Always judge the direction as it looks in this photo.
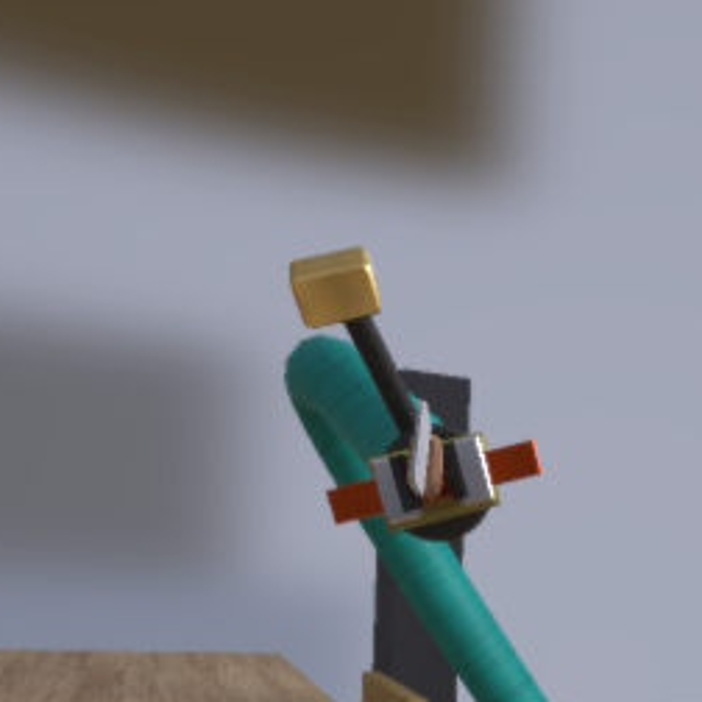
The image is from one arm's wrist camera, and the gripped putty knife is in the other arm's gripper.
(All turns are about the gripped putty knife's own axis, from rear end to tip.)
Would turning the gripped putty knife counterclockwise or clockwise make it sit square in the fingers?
Counterclockwise
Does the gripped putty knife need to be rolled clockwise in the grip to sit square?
No
